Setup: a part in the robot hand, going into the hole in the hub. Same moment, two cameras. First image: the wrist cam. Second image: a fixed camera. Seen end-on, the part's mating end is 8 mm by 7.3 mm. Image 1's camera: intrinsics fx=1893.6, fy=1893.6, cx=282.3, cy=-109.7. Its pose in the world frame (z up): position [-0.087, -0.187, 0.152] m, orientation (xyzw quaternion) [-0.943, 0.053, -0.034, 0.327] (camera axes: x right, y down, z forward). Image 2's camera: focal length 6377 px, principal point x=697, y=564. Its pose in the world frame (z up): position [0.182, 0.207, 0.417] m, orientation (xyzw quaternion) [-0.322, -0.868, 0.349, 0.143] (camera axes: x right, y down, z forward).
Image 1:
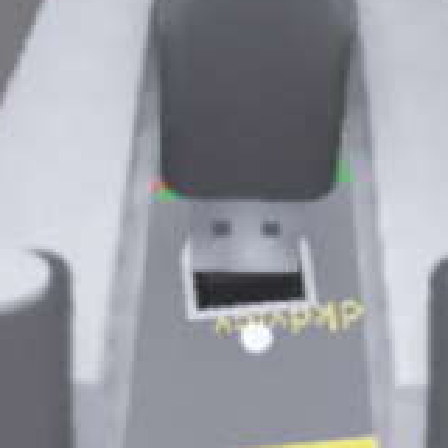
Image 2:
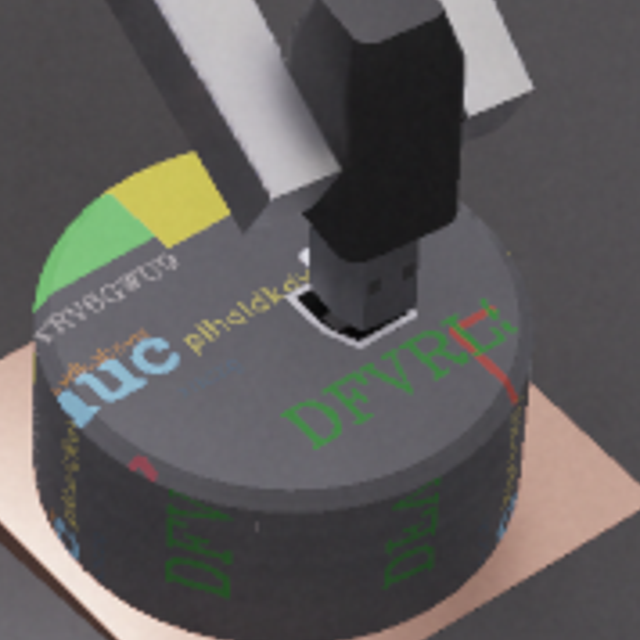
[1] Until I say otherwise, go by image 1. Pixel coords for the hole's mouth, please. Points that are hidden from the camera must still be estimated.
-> x=246, y=262
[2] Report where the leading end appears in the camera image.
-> x=244, y=231
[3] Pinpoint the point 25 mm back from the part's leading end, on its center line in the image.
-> x=254, y=16
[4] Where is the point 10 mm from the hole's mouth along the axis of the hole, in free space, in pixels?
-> x=246, y=185
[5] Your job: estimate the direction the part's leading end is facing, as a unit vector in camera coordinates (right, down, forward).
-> [-0.04, 0.69, 0.72]
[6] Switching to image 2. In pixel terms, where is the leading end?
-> x=367, y=295
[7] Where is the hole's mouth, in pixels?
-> x=357, y=302
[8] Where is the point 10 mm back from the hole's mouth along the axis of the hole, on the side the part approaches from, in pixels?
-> x=362, y=227
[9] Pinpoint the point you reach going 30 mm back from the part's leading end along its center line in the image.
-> x=377, y=63
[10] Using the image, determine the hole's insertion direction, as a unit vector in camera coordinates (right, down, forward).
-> [-0.09, 0.64, 0.76]
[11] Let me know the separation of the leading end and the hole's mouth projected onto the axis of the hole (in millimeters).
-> 2.2 mm
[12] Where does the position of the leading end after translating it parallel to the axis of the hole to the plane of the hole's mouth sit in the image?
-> x=366, y=311
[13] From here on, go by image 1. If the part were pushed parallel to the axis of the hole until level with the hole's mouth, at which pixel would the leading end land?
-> x=244, y=247
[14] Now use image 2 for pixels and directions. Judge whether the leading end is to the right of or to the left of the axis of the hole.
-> Right
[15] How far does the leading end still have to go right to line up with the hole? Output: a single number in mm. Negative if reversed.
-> -0.9
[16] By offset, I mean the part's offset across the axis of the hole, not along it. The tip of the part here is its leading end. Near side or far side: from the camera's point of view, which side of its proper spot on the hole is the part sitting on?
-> Near side
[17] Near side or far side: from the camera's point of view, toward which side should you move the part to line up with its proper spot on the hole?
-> Far side
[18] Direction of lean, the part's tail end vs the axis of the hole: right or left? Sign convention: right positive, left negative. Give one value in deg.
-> -1
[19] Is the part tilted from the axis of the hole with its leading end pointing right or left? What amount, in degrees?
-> Right, 1°
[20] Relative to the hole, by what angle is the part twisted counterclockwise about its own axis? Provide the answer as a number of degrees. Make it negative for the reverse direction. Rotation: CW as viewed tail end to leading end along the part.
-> -7
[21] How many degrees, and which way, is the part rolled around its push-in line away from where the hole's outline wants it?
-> 7° clockwise.
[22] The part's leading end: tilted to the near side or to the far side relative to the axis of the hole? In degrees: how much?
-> Far side, 1°
